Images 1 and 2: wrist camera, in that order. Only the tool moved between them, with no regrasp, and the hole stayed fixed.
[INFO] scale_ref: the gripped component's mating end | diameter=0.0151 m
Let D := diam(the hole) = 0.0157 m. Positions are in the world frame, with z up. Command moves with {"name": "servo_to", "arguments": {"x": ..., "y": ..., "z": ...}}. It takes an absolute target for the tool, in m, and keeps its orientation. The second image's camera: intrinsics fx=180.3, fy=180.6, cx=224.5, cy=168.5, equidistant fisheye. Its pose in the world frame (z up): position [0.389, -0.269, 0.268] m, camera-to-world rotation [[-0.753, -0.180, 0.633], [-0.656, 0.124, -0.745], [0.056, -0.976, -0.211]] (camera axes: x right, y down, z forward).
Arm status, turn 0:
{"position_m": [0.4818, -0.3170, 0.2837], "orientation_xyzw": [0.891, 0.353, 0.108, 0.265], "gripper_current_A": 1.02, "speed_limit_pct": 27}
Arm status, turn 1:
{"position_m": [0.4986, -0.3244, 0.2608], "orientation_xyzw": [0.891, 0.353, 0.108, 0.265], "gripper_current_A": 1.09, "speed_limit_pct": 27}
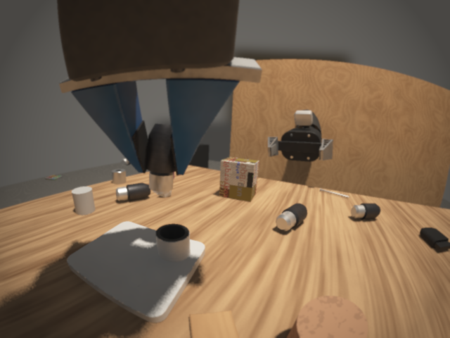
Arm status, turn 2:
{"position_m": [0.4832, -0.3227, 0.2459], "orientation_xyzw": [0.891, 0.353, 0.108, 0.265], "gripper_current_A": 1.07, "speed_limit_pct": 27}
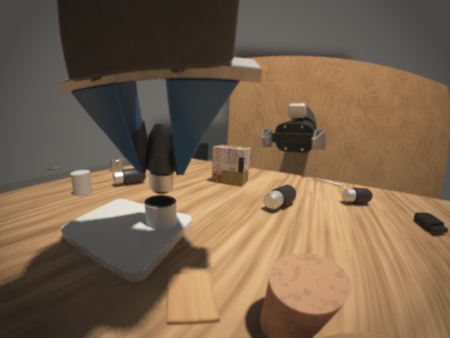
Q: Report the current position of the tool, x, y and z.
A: [0.4832, -0.3227, 0.2459]
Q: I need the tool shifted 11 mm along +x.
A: {"name": "servo_to", "arguments": {"x": 0.4942, "y": -0.3227, "z": 0.2459}}
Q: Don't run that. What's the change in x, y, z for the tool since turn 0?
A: [0.0014, -0.0057, -0.0378]
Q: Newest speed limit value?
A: 27%
